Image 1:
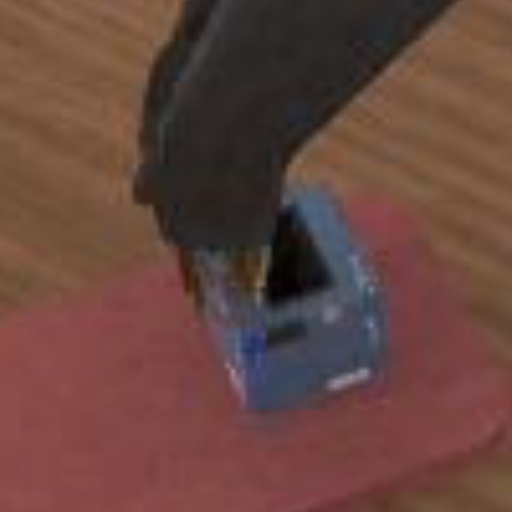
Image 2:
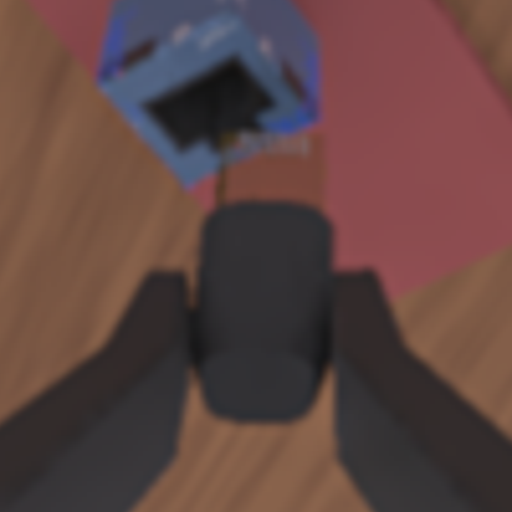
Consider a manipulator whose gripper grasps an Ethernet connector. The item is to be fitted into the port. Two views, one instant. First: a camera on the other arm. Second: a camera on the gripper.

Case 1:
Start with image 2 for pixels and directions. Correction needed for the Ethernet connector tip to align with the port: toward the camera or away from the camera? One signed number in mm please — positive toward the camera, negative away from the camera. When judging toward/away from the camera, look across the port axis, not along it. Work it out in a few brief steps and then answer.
Image 2: tip at (274, 154), port at (208, 104)
Image 1: tip at (236, 285), port at (283, 256)
Let g be the gap along the axis, d the offset away from image 2's camera, and s the offset to the right in image 2
s ≈ 7.9 mm
In image 2 it looks 5.0 mm out along the axis: 0.59 g + 0.81 d - 0.03 s = 5.0
In image 1 it looks -5.8 mm across the axis (right is positive): -0.94 d - 0.33 s = -5.8
Solving: g = 4.2 mm, d = 3.4 mm
So: +3.4

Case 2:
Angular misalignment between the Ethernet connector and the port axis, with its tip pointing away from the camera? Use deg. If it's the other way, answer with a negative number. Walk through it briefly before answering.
If it were straight, the Ethernet connector would be seen about 38° from end-on
It's seen about 40° from end-on
Its rear end leans 40 - 38 = 2° away from the camera, so its tip points toward the camera
So: -2

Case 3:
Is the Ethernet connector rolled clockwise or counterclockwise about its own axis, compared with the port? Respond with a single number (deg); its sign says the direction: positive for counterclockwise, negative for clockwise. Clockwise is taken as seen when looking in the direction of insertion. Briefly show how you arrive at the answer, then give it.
Across its tip, its midline runs from (223, 154) to (326, 154)
Matched to the port, that would run from (232, 174) to (318, 134)
So it's rolled about 31° clockwise
So: -31

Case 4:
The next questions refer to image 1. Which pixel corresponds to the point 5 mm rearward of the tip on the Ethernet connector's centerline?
(231, 259)

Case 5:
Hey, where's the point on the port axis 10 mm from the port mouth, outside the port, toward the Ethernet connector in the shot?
(277, 206)

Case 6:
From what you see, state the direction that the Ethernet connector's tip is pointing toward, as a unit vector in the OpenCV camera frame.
[0.07, 0.54, 0.84]

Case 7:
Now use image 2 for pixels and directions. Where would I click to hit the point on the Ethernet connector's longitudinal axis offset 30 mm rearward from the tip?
(260, 346)

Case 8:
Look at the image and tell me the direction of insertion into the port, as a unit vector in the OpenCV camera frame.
[0.06, -0.51, 0.86]

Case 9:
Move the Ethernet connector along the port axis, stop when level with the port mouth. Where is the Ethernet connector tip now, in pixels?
(275, 132)

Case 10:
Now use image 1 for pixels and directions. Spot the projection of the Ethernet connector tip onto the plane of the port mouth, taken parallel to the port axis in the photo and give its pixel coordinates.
(239, 305)

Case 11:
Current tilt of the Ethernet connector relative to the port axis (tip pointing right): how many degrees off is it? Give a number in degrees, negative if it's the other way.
+1
